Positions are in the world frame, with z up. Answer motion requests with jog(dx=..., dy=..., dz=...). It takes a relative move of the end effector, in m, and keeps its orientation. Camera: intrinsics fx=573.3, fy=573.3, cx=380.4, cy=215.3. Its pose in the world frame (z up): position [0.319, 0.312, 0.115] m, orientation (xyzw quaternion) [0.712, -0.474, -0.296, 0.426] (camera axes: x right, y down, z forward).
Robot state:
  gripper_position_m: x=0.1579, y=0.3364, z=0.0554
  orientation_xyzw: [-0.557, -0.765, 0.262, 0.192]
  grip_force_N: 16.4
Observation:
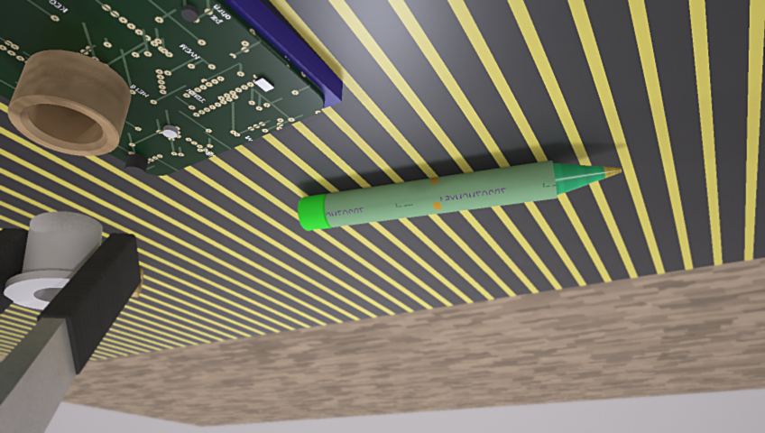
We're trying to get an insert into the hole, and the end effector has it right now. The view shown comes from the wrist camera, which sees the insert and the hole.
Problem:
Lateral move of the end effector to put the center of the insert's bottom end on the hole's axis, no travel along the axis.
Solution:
jog(dx=0.0113, dy=0.0054, dz=0.0000)
